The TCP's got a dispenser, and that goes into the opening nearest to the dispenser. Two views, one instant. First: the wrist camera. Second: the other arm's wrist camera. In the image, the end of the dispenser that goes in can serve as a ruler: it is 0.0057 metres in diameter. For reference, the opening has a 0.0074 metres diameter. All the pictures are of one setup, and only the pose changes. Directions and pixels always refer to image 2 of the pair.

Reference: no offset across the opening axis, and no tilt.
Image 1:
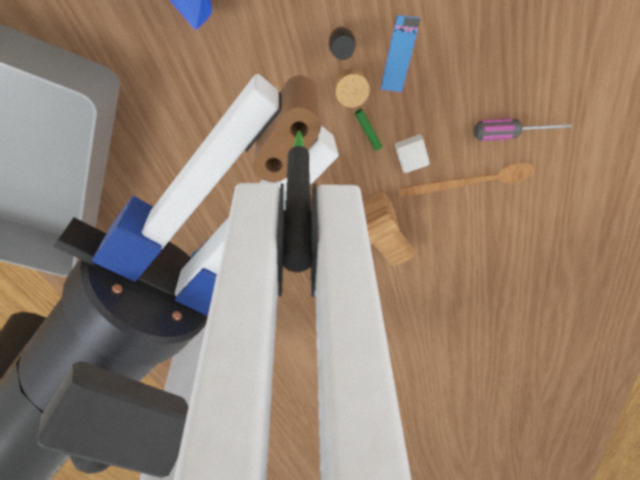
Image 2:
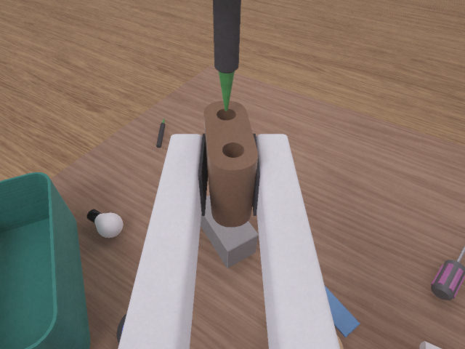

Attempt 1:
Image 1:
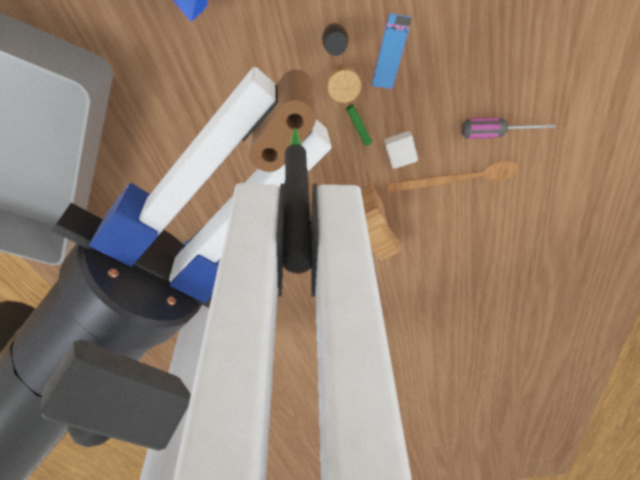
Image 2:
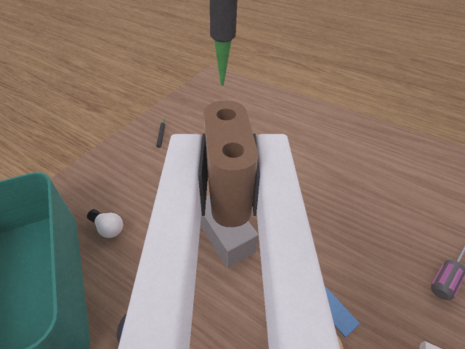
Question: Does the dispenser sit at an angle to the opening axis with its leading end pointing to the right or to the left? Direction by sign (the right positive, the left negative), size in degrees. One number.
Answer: -1

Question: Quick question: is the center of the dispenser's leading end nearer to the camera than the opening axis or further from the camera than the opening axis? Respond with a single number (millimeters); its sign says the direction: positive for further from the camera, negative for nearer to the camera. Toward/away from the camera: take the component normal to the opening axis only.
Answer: 2.0

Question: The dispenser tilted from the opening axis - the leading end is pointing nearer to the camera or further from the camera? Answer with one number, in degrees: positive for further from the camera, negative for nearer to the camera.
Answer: 0
